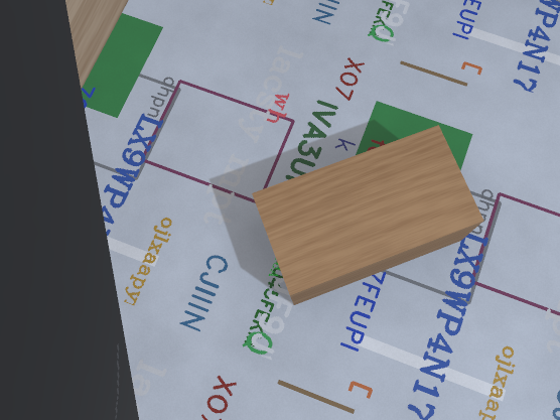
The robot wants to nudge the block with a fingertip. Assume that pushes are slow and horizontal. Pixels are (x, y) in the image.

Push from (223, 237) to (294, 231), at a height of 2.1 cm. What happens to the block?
It slides along with almost no turn.
